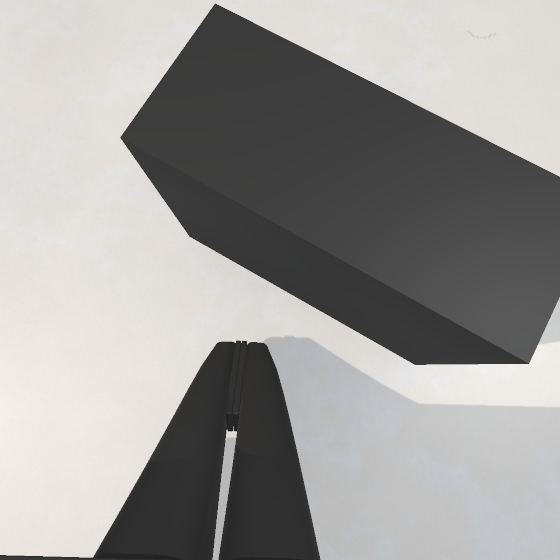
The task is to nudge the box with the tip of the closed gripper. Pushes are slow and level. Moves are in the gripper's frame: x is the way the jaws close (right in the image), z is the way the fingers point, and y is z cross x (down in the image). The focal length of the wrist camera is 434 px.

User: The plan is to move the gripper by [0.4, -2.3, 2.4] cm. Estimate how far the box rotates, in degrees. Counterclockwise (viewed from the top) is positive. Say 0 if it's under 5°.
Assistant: -19
